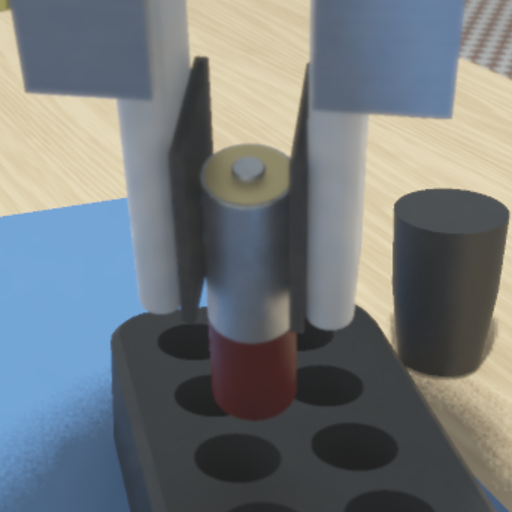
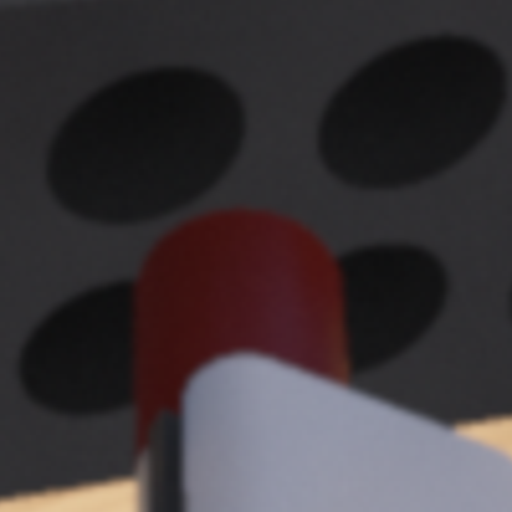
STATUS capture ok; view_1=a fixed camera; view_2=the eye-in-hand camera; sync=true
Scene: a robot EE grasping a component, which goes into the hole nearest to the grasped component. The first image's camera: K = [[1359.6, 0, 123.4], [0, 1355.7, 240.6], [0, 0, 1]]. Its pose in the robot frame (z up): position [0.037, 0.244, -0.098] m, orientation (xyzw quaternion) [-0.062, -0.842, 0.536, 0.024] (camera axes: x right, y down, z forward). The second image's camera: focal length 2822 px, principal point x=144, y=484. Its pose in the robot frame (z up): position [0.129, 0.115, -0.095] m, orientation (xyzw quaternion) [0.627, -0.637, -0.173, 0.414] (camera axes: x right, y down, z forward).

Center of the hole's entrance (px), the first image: x=237, y=457
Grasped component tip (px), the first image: x=254, y=389
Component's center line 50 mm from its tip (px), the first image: x=248, y=173
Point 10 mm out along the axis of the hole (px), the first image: x=238, y=408
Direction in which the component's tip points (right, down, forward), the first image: [0.08, 0.71, 0.70]
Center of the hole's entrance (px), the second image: x=146, y=147
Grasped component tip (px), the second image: x=238, y=286
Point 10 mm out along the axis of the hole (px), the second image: x=191, y=244
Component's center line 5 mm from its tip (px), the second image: x=240, y=332
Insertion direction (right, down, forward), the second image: [-0.31, -0.74, 0.60]
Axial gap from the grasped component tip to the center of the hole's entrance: 11.2 mm
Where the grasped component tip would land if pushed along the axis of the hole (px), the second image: x=187, y=178
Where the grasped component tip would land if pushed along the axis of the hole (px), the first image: x=253, y=444
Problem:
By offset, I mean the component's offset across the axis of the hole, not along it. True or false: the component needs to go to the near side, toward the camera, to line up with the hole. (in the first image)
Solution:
True
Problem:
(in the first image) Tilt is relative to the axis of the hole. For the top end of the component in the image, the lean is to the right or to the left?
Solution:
left
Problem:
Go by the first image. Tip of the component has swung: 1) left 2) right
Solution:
2
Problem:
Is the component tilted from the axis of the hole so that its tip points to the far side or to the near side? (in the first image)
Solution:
Far side
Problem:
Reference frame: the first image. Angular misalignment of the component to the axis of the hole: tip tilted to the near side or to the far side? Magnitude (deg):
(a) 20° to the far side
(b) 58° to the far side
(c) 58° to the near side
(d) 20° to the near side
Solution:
a
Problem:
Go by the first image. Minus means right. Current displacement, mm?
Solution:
-2.7 mm
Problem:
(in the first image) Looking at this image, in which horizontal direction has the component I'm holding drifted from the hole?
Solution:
To the right.
